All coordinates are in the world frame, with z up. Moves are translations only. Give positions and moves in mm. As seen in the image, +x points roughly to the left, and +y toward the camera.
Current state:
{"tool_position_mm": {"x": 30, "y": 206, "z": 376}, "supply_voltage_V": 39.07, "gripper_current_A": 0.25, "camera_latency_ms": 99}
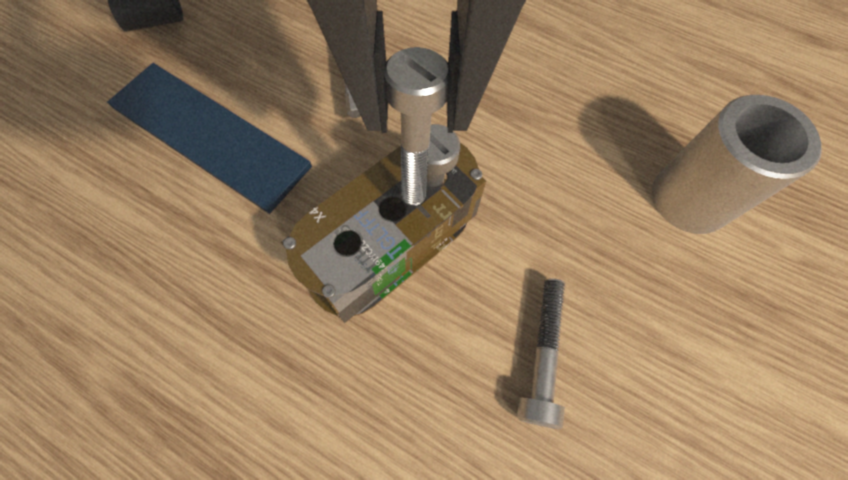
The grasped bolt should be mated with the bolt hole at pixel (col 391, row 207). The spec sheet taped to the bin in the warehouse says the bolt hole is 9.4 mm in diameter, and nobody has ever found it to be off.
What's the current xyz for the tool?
{"x": 30, "y": 206, "z": 376}
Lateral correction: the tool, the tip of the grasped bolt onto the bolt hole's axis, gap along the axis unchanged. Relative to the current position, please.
{"x": 8, "y": -1, "z": 0}
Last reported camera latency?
99 ms
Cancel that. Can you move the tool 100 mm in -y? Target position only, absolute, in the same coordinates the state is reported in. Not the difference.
{"x": 30, "y": 106, "z": 376}
